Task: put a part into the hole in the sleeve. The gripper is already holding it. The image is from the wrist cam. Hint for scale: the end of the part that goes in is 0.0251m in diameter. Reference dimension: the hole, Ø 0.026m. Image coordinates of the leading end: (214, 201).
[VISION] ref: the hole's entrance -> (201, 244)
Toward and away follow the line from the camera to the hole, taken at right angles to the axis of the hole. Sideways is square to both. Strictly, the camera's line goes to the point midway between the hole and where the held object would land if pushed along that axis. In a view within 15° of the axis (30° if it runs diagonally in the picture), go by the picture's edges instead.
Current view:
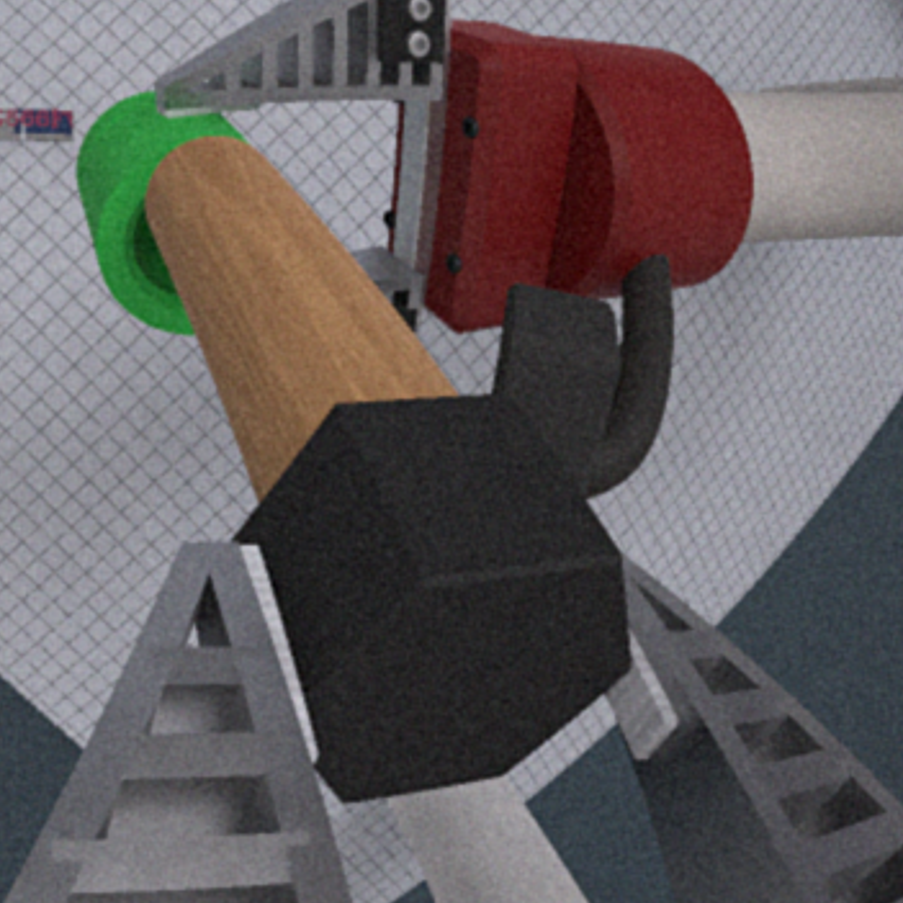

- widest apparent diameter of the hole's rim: 133 px
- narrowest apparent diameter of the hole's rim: 121 px
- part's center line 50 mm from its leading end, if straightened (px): (298, 338)

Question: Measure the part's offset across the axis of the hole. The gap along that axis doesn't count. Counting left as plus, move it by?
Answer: 6.1 mm
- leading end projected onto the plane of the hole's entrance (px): (206, 190)
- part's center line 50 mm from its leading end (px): (298, 338)

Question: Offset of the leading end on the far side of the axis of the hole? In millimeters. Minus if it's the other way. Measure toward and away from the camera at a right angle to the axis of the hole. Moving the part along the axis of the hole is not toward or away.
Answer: -9.2
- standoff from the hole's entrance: 6.2 mm
